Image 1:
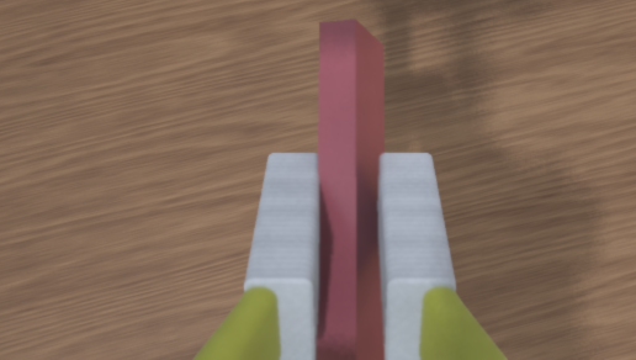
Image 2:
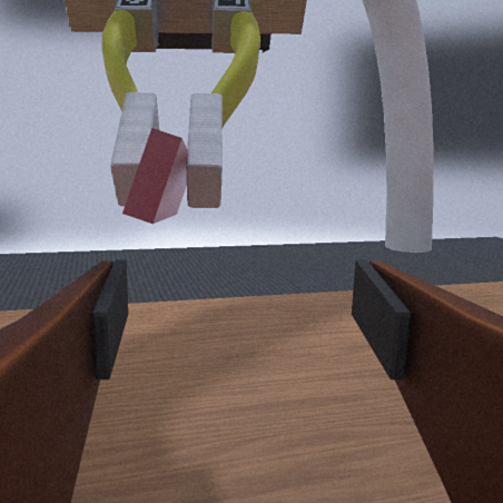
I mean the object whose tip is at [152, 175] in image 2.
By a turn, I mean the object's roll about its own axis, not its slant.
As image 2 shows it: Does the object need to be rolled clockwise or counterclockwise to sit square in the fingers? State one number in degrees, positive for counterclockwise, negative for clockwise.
18
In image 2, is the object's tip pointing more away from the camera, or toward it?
toward
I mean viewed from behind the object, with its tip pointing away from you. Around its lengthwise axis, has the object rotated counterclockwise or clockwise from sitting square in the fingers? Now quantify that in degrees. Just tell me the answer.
counterclockwise, 18 degrees
